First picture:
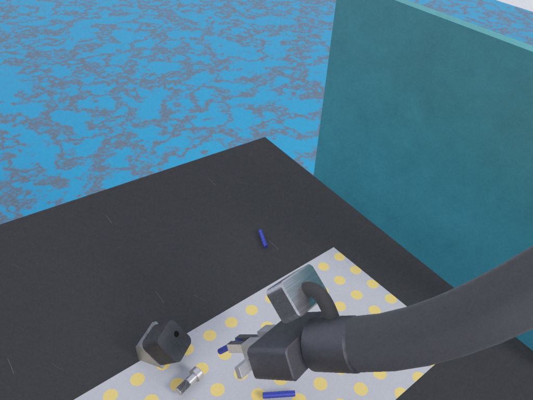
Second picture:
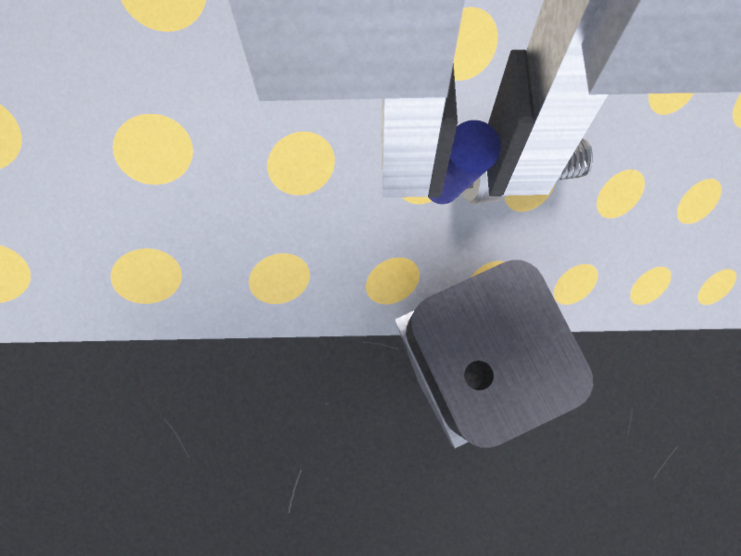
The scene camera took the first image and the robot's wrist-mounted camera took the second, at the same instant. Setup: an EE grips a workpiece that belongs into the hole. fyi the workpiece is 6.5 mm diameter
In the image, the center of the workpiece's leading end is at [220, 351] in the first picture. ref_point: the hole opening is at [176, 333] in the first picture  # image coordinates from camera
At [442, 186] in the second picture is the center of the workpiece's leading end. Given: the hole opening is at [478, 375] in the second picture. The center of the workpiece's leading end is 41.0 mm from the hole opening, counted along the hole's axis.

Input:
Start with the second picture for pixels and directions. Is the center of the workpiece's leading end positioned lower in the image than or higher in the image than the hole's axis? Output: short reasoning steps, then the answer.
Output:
Tip at [442, 186], hole at [478, 375]
Gap along the axis ≈ 41.0 mm
Pushed straight in, it lands at [424, 238]
Its miss has a component of 137.1 px toward the top of the picture
Scale that way ≈ 4.12 px/mm
Offset = 137.1 / 4.12 = 33.3 mm
=> Higher

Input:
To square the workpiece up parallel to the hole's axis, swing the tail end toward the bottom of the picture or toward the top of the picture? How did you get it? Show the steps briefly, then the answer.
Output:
Tip at [442, 186]
30 mm back along its center line: [467, 154]
If it were straight, that would be at [467, 114]
The difference has a component of 38.2 px toward the bottom of the picture
At about 7.26 px/mm, that's 38.2 / 7.26 = 5.3 mm
Its tail end leans asin(5.3 / 30) = 10° that way, so its tip points toward the top of the picture
=> Up

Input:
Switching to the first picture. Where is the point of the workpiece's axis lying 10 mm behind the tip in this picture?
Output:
[225, 348]

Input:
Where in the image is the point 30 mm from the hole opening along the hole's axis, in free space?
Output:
[193, 329]

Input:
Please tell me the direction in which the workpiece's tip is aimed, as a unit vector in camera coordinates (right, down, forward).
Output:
[-0.65, 0.48, 0.59]

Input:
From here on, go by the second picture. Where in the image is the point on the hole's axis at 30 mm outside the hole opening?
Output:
[505, 374]

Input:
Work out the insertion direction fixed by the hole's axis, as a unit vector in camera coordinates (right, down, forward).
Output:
[0.01, 0.16, 0.99]

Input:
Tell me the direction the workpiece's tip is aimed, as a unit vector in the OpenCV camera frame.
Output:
[0.01, -0.01, 1.00]

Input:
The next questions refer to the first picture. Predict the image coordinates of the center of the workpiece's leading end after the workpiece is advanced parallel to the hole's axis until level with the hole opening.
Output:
[195, 356]
